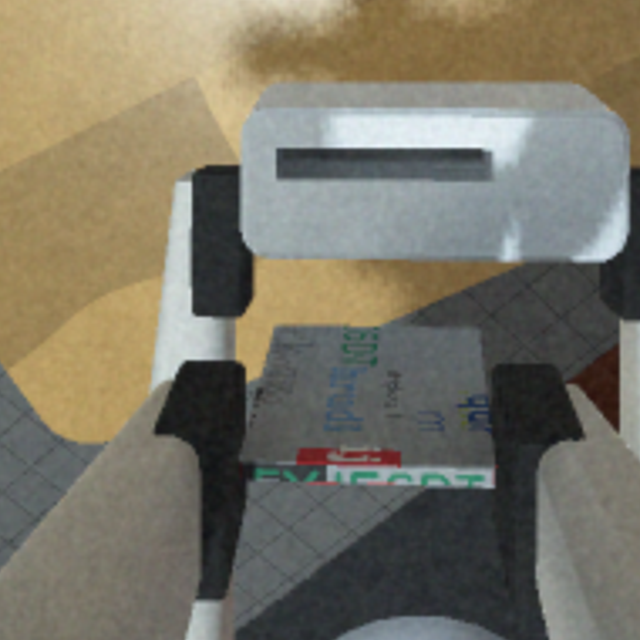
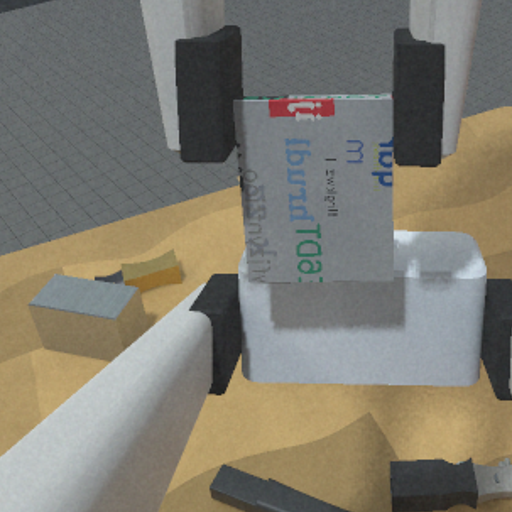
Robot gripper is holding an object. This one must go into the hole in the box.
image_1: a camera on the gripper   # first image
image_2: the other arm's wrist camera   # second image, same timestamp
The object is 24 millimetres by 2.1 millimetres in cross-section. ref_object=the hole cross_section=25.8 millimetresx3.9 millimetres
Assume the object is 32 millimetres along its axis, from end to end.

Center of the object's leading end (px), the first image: (376, 334)
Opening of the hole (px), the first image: (384, 164)
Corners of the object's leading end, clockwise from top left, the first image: (275, 323), (478, 327), (478, 344), (275, 340)
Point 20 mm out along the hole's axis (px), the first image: (386, 203)
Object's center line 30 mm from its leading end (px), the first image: (367, 463)
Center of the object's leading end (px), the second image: (321, 279)
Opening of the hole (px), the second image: (333, 242)
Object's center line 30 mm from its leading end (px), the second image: (313, 109)
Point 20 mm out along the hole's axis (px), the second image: (333, 146)
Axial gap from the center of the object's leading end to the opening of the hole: 2.9 mm
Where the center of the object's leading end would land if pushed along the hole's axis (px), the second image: (321, 294)
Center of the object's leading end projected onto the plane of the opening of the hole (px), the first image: (376, 326)

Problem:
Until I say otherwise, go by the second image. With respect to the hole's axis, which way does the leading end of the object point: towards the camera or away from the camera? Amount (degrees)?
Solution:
Away, 4.4°

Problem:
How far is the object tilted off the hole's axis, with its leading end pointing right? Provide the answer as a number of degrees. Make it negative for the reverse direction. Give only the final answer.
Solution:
2.2

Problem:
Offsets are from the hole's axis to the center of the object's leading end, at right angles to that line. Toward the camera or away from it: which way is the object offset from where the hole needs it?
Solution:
Toward

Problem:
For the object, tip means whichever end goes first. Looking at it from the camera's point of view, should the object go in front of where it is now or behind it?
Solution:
behind

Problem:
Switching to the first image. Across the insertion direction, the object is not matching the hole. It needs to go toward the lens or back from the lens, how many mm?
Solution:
Toward the lens, 19.7 mm.

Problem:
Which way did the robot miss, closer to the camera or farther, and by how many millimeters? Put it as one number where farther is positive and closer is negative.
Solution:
+19.7 mm
